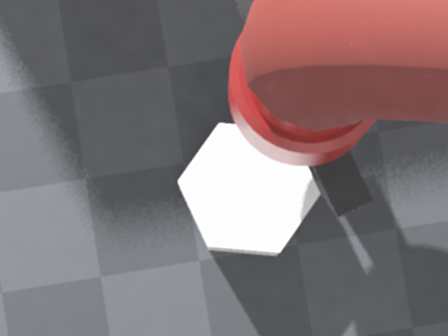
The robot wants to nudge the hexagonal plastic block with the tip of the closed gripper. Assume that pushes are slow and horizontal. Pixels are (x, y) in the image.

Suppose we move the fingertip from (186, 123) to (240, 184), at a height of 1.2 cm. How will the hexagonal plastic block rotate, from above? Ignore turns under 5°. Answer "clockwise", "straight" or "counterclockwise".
straight
